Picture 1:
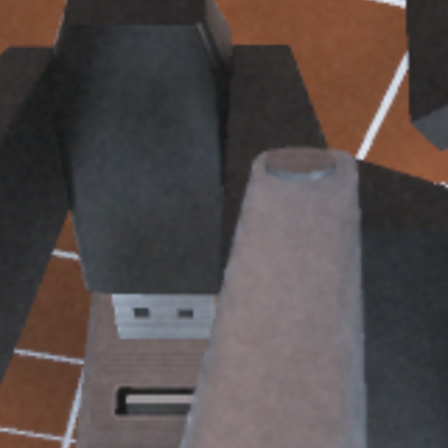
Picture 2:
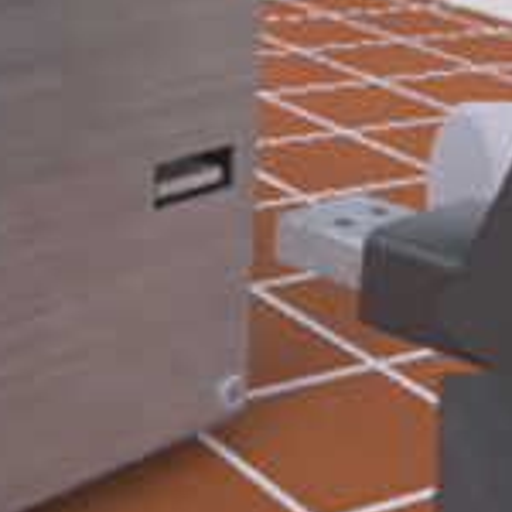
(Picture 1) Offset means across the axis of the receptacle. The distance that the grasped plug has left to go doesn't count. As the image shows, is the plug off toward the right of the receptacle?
Yes
